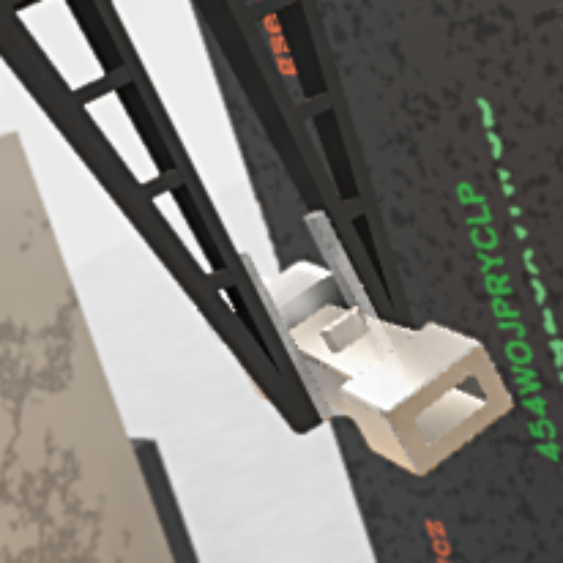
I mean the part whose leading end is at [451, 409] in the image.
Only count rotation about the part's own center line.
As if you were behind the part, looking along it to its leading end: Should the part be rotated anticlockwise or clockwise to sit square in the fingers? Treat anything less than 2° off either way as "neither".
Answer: anticlockwise
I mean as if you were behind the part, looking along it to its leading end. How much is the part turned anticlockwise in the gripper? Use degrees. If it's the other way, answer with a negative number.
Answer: -6
